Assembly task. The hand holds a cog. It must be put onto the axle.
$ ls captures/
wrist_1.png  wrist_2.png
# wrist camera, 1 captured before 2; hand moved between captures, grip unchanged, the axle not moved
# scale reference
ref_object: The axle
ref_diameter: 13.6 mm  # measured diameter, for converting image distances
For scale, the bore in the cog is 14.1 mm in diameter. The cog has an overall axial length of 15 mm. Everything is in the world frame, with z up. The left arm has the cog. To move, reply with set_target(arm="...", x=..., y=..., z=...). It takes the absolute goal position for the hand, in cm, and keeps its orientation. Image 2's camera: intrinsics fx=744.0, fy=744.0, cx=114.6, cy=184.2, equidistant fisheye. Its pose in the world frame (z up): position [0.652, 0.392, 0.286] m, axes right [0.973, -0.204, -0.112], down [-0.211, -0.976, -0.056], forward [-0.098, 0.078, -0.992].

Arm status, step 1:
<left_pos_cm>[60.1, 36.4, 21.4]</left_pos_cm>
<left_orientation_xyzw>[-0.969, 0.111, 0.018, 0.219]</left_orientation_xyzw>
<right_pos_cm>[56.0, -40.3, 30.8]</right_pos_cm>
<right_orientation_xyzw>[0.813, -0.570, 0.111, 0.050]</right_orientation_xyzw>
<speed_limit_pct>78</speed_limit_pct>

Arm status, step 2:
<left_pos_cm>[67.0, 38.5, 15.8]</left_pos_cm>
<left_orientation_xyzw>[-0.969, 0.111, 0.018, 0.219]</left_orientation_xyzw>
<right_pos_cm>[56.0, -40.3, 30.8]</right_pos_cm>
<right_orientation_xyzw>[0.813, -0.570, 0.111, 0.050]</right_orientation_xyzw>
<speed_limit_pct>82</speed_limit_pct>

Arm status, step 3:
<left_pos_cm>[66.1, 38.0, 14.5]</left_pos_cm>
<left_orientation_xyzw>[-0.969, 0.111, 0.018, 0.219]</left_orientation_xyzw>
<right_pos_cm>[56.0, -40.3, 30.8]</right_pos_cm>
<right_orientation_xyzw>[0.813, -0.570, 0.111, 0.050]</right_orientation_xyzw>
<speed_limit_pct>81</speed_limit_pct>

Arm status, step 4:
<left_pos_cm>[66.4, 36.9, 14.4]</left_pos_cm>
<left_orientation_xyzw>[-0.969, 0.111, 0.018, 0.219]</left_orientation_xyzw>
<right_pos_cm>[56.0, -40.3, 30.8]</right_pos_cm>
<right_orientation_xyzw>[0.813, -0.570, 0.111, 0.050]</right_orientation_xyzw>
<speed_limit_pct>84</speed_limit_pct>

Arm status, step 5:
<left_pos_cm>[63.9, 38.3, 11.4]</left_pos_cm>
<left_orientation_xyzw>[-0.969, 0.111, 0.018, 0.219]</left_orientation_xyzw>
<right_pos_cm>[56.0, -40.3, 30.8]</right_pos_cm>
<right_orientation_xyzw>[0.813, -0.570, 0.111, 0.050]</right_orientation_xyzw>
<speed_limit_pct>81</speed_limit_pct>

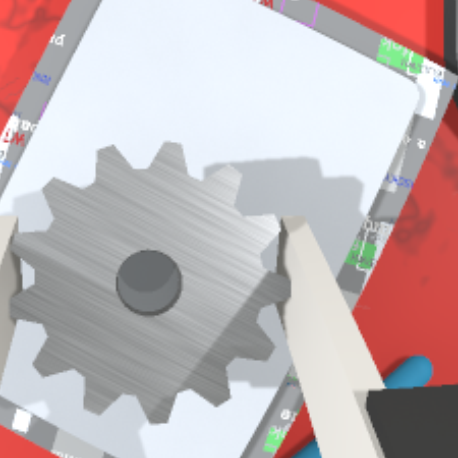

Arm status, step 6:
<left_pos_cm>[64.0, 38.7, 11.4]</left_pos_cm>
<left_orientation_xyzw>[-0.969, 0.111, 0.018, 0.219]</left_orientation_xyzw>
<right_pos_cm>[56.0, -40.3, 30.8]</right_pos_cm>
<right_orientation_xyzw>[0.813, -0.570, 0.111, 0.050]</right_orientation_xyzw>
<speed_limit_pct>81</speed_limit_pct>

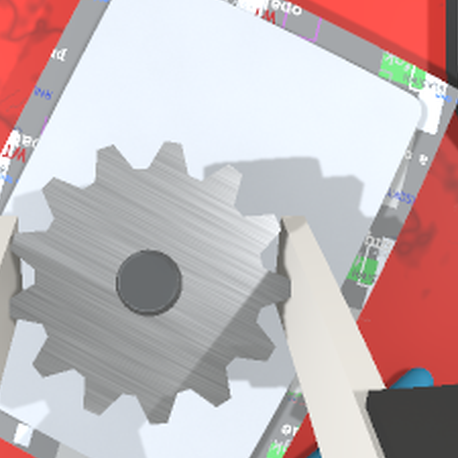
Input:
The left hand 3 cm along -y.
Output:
set_target(arm="left", x=64.0, y=35.7, z=11.4)

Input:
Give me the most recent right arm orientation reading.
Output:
[0.813, -0.570, 0.111, 0.050]
